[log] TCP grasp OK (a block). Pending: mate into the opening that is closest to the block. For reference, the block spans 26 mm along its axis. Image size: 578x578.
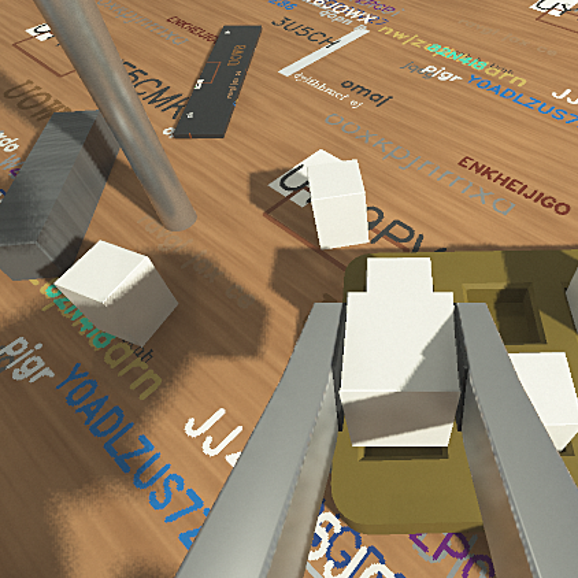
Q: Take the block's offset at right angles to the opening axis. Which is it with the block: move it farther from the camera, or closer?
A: Move it farther from the camera, 8 mm.
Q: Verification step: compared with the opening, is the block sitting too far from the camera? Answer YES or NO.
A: NO
